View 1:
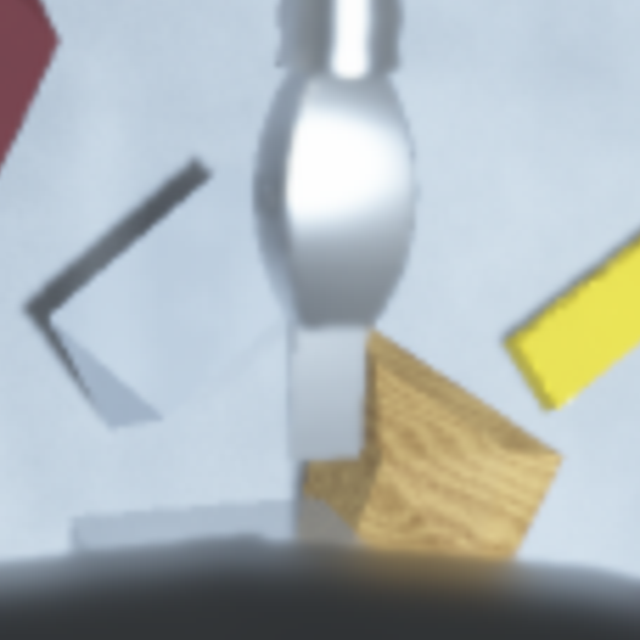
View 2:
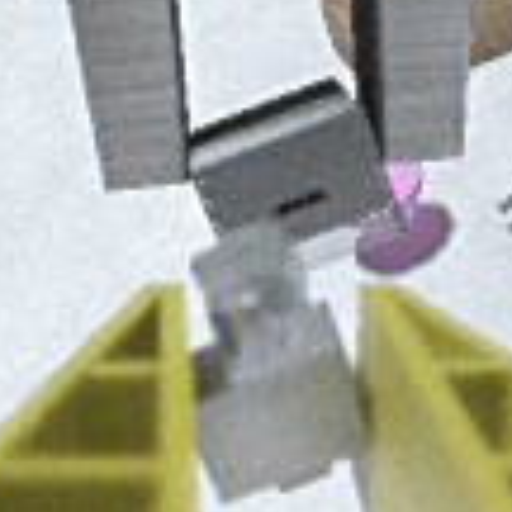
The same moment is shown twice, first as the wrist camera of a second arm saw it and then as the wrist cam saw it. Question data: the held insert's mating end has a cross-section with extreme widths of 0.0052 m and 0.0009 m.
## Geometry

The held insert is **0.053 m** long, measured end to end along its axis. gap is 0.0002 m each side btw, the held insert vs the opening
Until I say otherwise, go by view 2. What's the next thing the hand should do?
Move the held insert 6.5 mm right and 1.5 mm up in the image. Then slide it straight in.
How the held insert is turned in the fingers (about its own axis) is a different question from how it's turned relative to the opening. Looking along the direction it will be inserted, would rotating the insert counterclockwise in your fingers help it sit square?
No
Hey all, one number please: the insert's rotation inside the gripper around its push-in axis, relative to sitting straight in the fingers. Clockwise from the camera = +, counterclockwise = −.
-21.8°
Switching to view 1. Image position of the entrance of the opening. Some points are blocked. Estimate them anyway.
[224, 541]
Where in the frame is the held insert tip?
[322, 457]
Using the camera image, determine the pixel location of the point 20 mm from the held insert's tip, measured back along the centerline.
[335, 173]
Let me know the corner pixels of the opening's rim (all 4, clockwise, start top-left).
[184, 541], [260, 535], [265, 541], [189, 547]
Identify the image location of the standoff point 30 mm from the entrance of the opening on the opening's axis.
[235, 114]
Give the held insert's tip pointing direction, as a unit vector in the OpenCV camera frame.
[-0.02, 0.88, 0.48]
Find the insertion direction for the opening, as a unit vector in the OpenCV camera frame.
[-0.02, 0.88, 0.48]
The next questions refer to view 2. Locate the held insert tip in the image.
[241, 230]
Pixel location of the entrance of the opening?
[300, 203]
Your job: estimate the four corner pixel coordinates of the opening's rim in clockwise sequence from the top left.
[273, 207], [323, 188], [327, 198], [277, 217]
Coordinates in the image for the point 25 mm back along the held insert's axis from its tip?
[256, 304]
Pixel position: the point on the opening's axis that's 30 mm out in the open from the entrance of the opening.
[332, 284]
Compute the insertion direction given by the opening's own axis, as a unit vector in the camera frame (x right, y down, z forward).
[0.01, -0.34, 0.94]
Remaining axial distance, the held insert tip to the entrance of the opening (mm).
6.1 mm
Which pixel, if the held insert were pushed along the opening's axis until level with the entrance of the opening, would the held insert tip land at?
[238, 216]
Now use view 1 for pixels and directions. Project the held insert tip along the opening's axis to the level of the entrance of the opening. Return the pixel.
[319, 539]
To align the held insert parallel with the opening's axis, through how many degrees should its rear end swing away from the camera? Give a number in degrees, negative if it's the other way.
0.0
